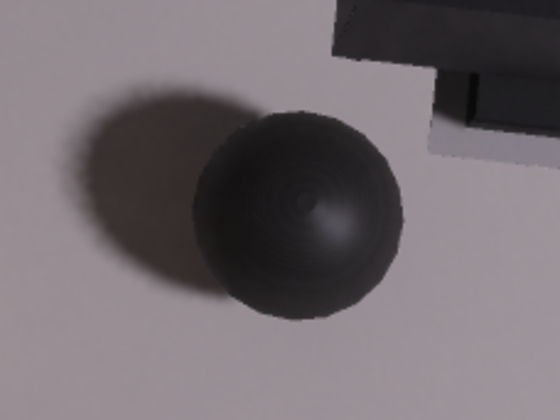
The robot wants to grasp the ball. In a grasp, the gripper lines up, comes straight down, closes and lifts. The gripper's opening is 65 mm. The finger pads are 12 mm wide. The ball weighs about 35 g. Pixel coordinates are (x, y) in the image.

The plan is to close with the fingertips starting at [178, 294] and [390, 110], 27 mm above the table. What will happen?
It's held firmly, and lifts cleanly.
